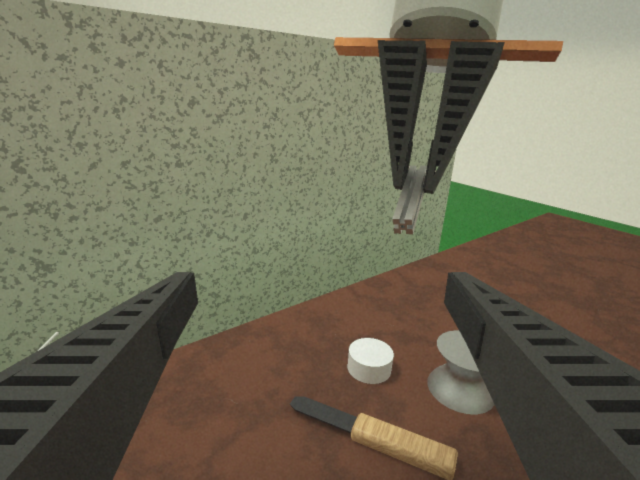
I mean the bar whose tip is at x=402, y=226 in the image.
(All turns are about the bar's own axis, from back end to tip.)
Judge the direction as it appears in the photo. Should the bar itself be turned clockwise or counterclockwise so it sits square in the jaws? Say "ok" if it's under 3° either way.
clockwise
